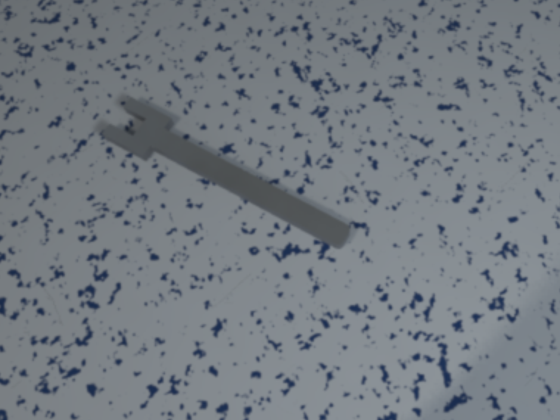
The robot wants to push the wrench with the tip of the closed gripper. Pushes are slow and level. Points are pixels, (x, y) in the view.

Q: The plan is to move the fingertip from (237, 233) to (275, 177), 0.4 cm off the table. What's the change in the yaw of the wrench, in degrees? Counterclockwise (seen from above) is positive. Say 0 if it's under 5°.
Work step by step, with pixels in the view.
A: In the view, it goes mostly up.
The center of mass is at (216, 170).
The push's line passes right of the center of mass.
Pushing up, right of the center of mass, turns it counterclockwise.
Answer: 21
